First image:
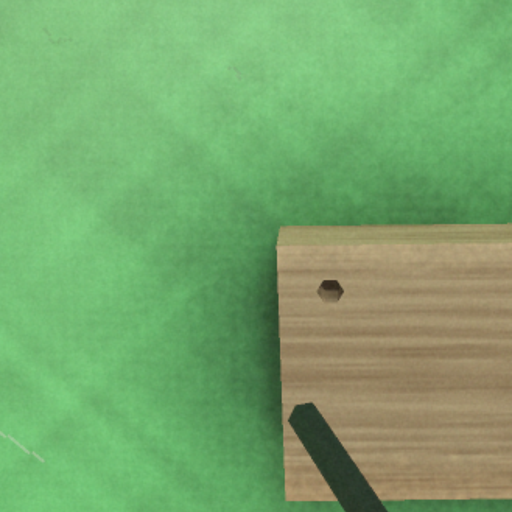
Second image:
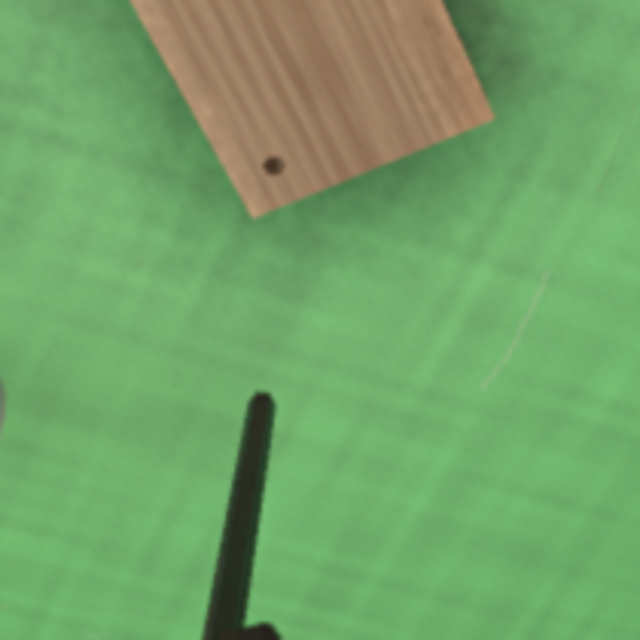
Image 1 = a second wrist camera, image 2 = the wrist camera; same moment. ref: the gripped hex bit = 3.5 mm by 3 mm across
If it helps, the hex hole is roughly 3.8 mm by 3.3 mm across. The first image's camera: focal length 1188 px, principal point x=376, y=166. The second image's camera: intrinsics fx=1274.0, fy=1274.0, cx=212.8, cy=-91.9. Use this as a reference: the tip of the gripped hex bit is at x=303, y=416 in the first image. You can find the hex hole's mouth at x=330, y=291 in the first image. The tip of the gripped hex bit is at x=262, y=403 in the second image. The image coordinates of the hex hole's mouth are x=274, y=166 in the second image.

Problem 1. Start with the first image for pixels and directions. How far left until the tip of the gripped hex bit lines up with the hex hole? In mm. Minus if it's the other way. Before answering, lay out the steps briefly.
Tip at x=303, y=416, hex hole at x=330, y=291
Gap along the axis ≈ 44.3 mm
Pushed straight in, it lands at x=319, y=252
Its miss has a component of 13.7 px left
Scale that way ≈ 7.35 px/mm
Offset = 13.7 / 7.35 = 1.9 mm
Answer: -1.9
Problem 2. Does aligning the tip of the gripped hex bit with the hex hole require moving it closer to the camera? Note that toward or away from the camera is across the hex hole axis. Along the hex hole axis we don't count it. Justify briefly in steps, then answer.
The first image: tip at x=303, y=416, hex hole at x=330, y=291
The second image: tip at x=262, y=403, hex hole at x=274, y=166
Let g be the gap along the axis, d the offset away from the first image's camera, and s the offset to the right in the first image
s ≈ -1.9 mm
In the first image it looks 12.5 mm out along the axis: 0.4 g + 0.92 d + 0.01 s = 12.5
In the second image it looks 27.4 mm out along the axis: 0.56 g - 0.18 d - 0.81 s = 27.4
Solving: g = 44.4 mm, d = -5.7 mm
Answer: no
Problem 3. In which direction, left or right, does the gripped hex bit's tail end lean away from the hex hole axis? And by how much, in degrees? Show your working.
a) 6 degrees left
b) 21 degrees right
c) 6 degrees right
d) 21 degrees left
Tip at x=303, y=416
10 mm back along its center line: x=337, y=467
If it were straight, that would be at x=298, y=470
The difference has a component of 39.0 px right
At about 10.86 px/mm, that's 39.0 / 10.86 = 3.6 mm
Its tail end leans asin(3.6 / 10) = 21° that way, so its tip points left
Answer: b
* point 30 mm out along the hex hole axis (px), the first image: x=322, y=397
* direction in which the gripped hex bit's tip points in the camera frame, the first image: [-0.37, -0.29, 0.88]
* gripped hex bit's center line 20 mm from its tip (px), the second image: x=248, y=487
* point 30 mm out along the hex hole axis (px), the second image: x=291, y=298
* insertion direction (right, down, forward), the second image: [-0.03, -0.38, 0.92]
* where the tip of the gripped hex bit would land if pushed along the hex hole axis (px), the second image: x=243, y=187
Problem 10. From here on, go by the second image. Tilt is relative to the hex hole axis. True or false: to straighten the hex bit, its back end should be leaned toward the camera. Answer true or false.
false
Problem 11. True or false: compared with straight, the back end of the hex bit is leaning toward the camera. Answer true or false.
true
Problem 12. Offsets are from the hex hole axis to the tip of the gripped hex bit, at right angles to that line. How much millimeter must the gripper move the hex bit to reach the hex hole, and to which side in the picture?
5.0 mm to the right
